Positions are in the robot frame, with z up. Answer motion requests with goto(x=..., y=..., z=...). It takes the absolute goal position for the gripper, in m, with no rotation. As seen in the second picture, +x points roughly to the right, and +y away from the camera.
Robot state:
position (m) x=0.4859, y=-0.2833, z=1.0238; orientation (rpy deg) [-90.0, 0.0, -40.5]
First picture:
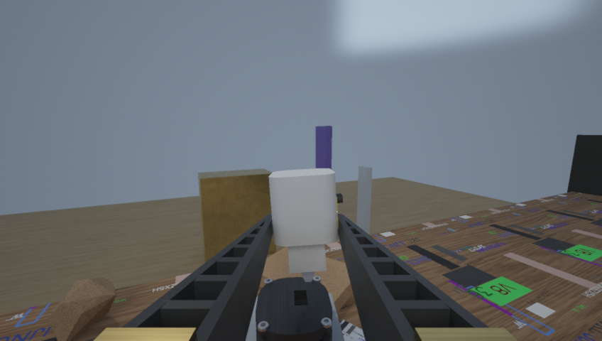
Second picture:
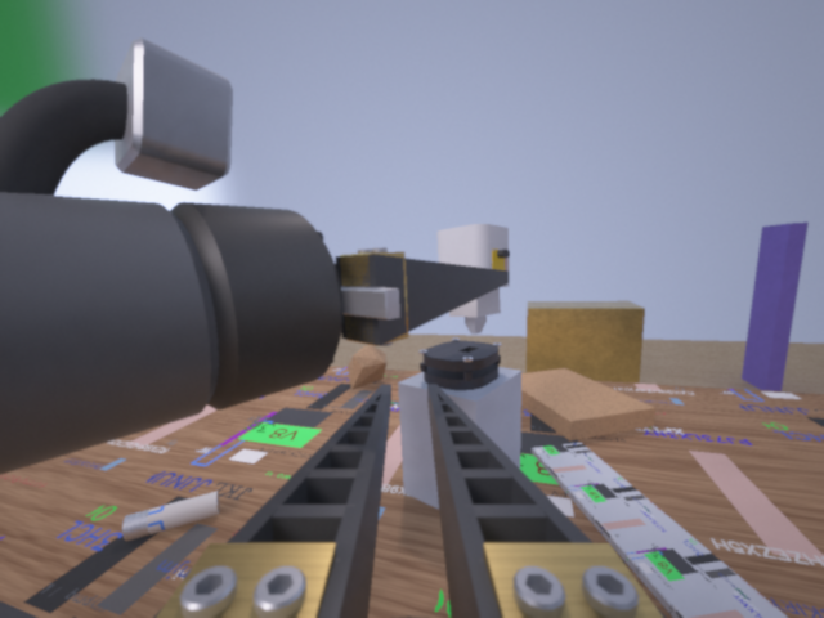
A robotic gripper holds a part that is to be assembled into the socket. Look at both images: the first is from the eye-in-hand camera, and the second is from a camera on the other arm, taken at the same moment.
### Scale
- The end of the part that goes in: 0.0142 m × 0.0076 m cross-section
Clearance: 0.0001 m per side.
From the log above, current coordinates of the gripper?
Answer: x=0.4859, y=-0.2833, z=1.0238

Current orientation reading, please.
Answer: [-90.0, 0.0, -40.5]
